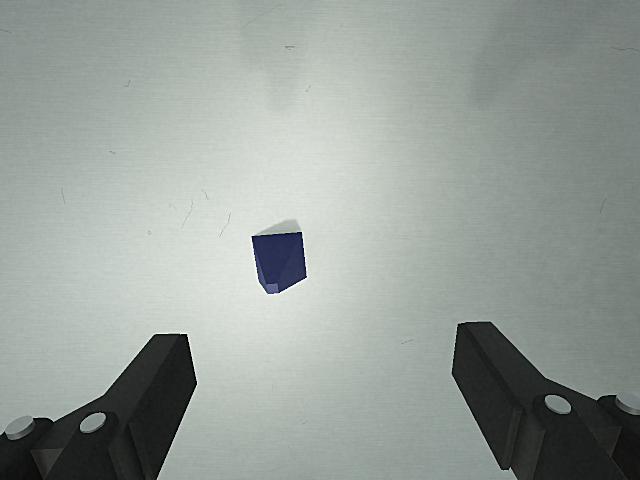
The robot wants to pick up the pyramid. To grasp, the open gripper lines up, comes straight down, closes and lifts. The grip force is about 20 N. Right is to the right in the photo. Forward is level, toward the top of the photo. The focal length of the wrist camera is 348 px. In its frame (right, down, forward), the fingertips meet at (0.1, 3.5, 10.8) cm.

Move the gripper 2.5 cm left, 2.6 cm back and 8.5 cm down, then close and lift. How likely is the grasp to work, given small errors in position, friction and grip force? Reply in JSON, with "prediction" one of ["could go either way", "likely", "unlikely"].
{"prediction": "likely"}

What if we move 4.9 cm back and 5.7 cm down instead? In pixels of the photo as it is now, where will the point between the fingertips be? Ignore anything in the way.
(320, 359)

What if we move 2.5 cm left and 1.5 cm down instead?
(251, 325)

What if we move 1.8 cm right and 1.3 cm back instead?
(379, 386)

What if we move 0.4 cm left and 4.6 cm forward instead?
(309, 211)

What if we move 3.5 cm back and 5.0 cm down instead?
(320, 343)

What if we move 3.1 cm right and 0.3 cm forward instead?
(425, 345)

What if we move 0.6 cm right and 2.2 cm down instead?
(338, 314)

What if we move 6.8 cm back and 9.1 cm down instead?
(319, 346)
